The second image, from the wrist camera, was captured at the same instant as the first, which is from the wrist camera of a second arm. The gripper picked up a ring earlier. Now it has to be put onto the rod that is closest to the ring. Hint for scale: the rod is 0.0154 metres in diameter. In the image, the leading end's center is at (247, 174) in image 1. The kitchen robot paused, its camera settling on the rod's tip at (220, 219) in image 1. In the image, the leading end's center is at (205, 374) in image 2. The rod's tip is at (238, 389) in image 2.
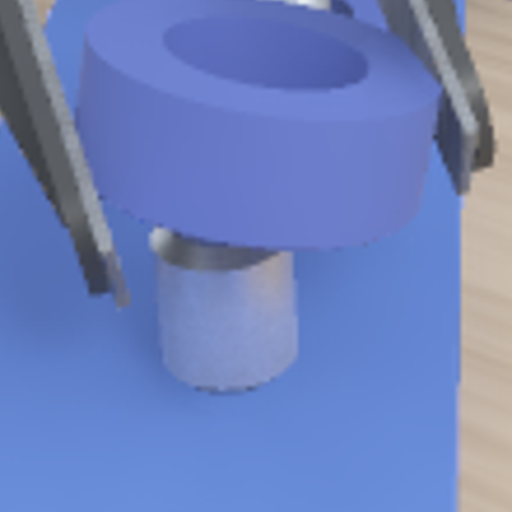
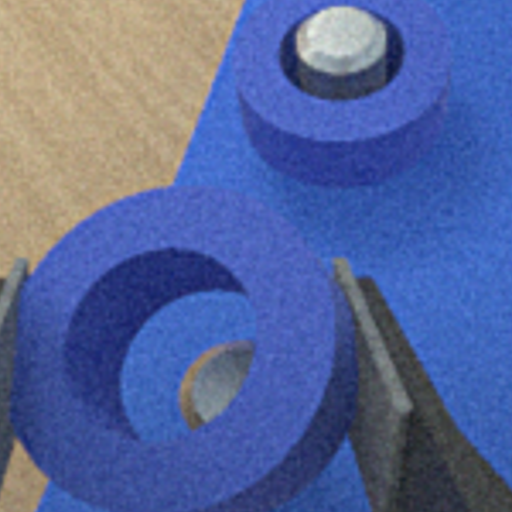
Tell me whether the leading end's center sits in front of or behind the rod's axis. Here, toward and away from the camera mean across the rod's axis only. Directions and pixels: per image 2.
behind
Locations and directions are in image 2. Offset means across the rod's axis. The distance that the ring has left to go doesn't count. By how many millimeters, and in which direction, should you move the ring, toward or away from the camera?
1.5 mm toward the camera
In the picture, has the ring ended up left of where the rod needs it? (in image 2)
Yes
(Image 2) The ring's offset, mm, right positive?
-3.0 mm
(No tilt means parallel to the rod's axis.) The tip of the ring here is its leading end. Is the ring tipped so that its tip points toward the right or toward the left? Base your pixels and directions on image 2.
Its tip points toward the right.
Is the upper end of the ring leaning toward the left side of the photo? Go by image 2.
Yes
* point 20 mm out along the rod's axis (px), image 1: (206, 55)
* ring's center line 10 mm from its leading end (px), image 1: (261, 89)
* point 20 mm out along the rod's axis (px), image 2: (216, 330)
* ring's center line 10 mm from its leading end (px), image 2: (171, 352)
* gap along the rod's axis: 5.2 mm
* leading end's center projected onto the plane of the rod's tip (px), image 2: (211, 387)
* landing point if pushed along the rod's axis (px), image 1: (250, 216)
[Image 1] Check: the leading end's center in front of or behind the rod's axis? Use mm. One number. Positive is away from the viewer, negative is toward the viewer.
0.1
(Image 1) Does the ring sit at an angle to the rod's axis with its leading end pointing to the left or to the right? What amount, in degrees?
12° left
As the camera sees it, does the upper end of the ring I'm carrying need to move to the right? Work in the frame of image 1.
No
